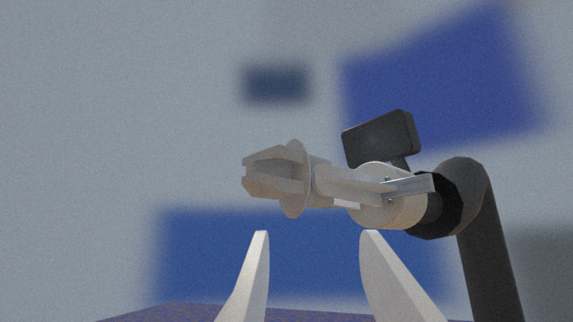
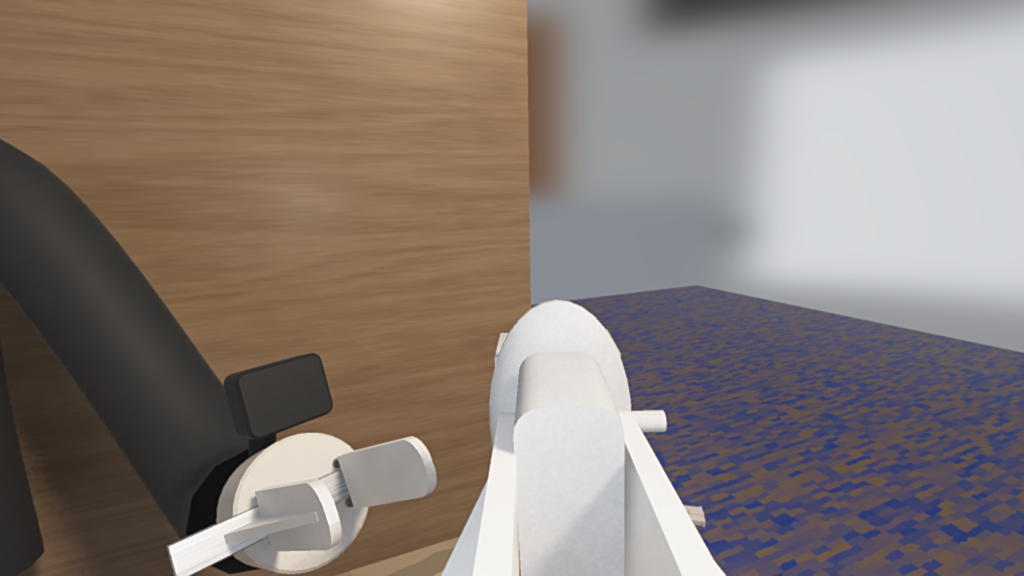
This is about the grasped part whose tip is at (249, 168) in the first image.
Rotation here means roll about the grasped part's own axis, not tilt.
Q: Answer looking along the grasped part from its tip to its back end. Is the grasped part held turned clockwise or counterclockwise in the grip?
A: clockwise
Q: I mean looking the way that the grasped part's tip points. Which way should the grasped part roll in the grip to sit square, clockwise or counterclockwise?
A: clockwise
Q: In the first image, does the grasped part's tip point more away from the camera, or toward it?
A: toward
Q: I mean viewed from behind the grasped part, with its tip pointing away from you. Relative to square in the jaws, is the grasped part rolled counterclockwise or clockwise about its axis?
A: counterclockwise
